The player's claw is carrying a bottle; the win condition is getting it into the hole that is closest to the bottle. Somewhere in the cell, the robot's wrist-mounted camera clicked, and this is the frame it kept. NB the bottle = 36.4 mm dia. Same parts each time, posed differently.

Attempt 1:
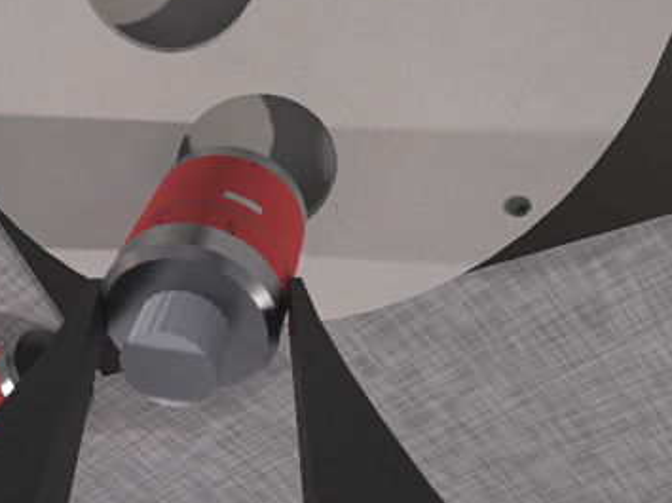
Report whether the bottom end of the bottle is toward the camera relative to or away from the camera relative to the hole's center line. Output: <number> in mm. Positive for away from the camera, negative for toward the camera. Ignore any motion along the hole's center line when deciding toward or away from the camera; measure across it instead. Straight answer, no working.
6.1
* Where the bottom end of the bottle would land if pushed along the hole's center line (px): (232, 192)
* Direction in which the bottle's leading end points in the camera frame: [0.25, -0.58, 0.78]

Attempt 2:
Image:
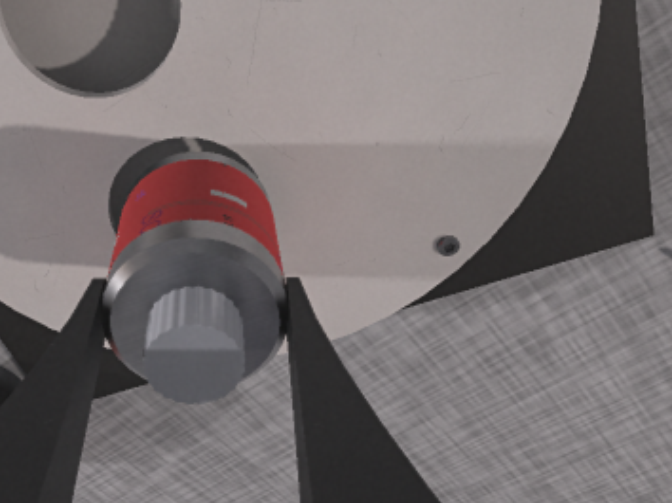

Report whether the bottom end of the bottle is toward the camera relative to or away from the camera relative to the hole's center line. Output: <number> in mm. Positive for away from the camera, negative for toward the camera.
0.1
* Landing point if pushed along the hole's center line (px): (197, 212)
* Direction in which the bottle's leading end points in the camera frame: [0.03, -0.53, 0.85]

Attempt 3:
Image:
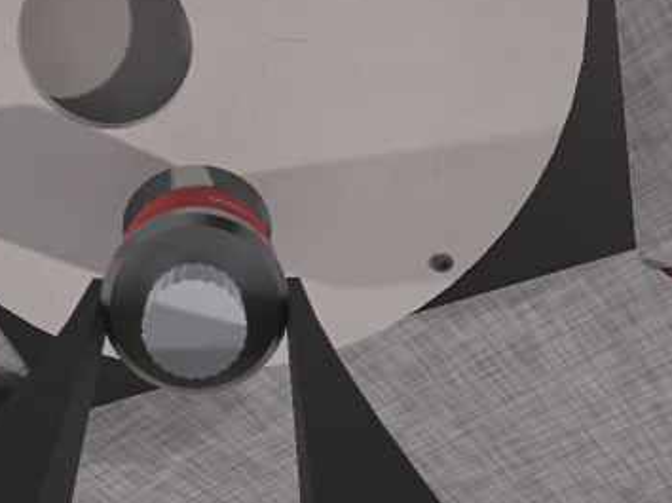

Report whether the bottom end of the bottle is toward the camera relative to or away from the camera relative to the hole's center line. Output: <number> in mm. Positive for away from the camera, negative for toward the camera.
0.3
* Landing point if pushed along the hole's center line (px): (197, 233)
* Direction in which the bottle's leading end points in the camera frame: [0.02, -0.25, 0.97]

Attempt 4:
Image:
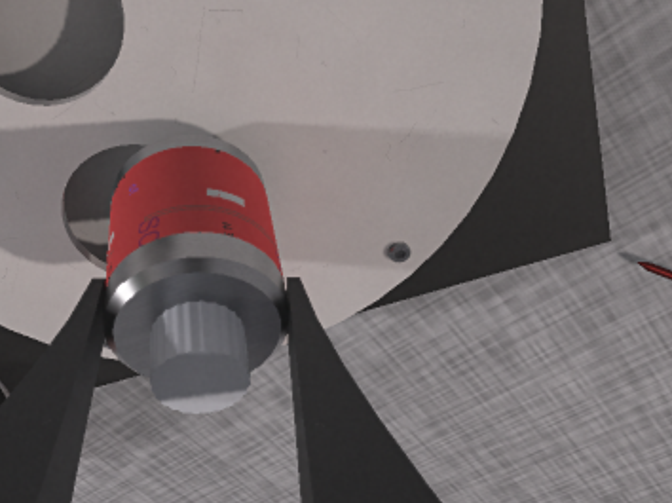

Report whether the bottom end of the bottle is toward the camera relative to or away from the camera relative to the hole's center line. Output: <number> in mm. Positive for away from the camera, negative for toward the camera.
-9.9
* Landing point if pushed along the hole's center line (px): (189, 190)
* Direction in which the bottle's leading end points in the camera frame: [-0.03, -0.68, 0.73]

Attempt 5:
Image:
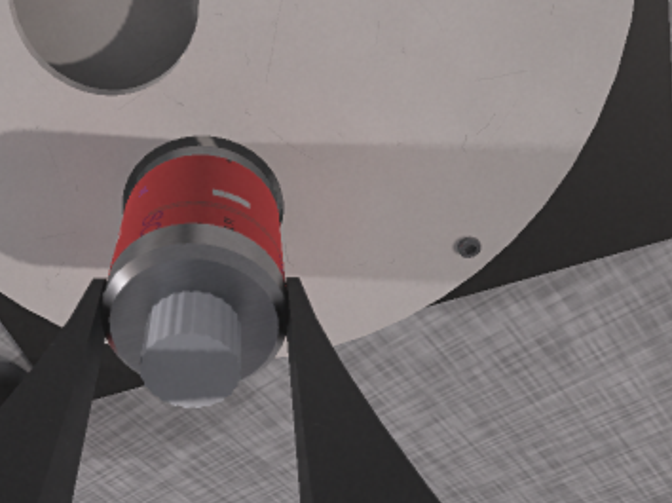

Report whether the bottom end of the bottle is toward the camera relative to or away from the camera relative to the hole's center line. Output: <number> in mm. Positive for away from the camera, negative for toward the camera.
0.0
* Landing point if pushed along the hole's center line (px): (202, 210)
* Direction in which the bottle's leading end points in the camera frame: [0.06, -0.58, 0.81]

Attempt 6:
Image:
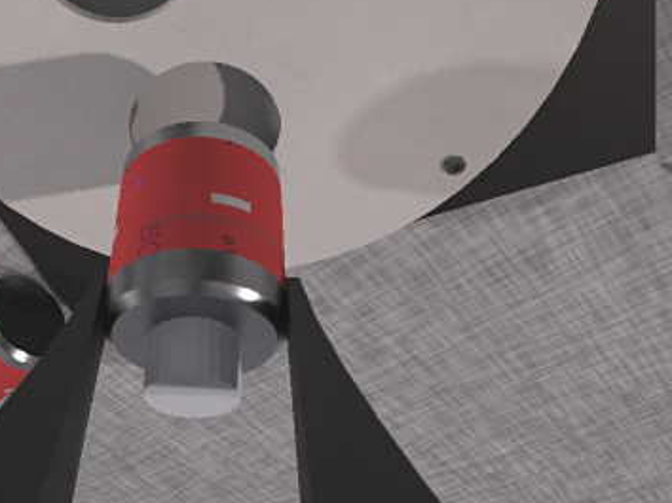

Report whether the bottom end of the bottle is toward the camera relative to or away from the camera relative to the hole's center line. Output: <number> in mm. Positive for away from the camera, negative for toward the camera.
-2.6
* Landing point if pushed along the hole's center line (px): (204, 123)
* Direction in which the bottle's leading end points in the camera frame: [0.04, -0.81, 0.58]

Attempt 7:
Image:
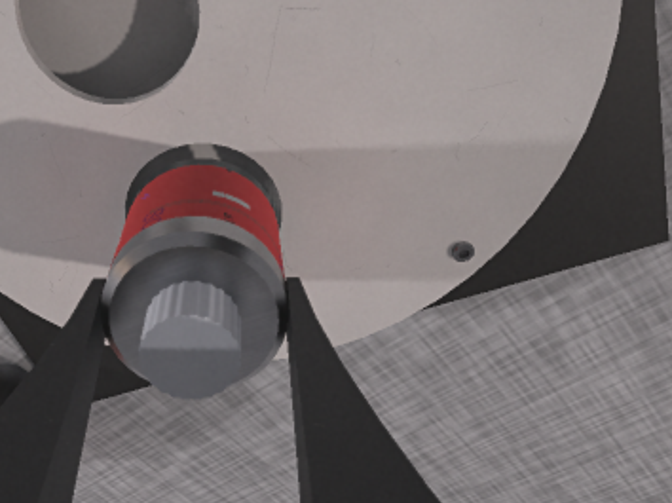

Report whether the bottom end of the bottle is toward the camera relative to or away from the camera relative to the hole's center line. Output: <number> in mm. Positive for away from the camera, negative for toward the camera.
0.8
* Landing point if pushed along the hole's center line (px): (203, 218)
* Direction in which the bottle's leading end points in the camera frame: [0.06, -0.47, 0.88]

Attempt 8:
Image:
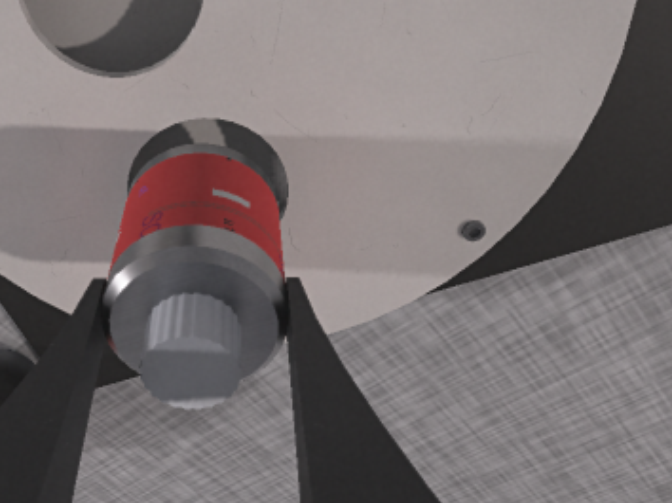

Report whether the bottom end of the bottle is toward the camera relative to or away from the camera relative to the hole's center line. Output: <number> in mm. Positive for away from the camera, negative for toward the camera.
2.3
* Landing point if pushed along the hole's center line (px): (202, 202)
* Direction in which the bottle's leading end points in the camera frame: [0.06, -0.60, 0.80]
